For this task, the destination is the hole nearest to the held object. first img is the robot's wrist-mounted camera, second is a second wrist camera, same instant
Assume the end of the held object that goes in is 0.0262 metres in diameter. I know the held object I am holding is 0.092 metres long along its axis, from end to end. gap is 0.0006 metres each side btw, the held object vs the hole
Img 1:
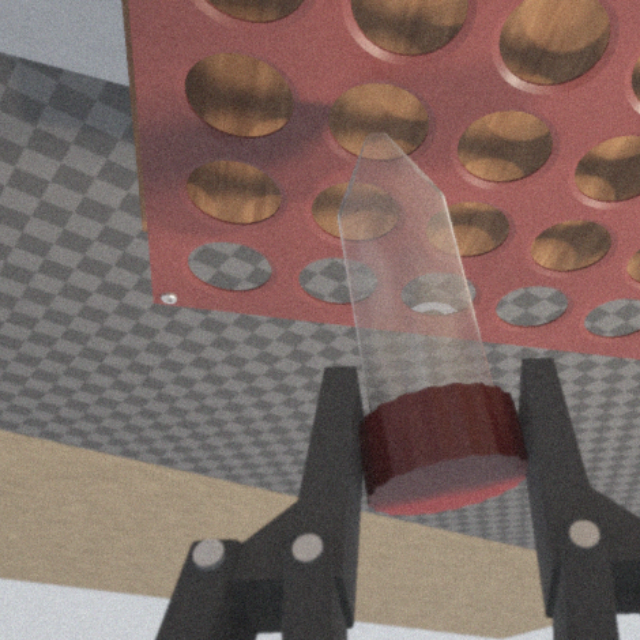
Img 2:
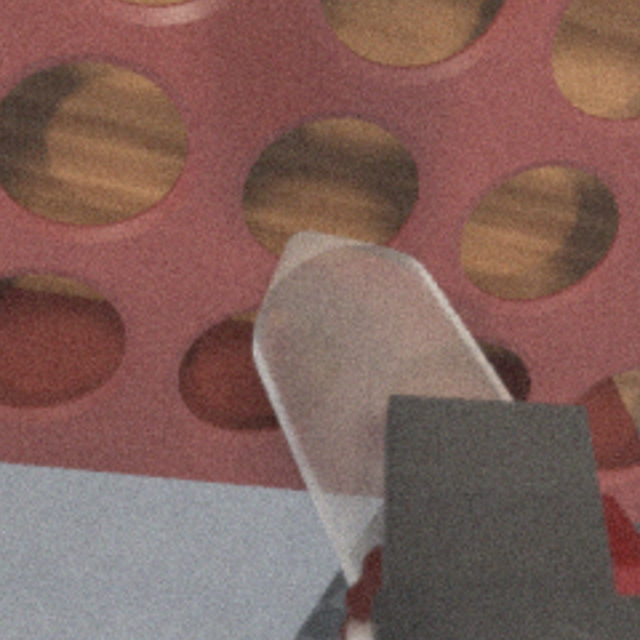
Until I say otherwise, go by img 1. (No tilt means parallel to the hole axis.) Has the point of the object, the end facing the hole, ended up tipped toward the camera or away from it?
Toward the camera

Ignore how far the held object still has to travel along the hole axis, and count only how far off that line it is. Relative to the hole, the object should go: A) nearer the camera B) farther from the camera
B

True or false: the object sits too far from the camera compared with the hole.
False

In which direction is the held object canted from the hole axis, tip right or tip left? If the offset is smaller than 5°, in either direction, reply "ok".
Left

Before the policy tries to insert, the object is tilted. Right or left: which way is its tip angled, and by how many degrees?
Left, 10 degrees
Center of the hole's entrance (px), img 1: x=378, y=127
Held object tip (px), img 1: x=377, y=141
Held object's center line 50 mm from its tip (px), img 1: x=412, y=305
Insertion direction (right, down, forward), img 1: [-0.05, -0.83, 0.55]
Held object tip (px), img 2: x=306, y=250
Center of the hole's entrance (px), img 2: x=333, y=200
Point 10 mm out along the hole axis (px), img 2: x=346, y=239
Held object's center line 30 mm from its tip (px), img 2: x=364, y=358
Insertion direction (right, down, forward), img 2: [-0.27, -0.69, 0.68]
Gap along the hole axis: 12.4 mm
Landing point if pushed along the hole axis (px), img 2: x=291, y=201
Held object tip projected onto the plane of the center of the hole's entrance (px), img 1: x=377, y=108

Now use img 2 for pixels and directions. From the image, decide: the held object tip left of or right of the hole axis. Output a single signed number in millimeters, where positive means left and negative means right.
+6.0

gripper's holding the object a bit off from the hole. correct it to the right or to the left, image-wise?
to the right
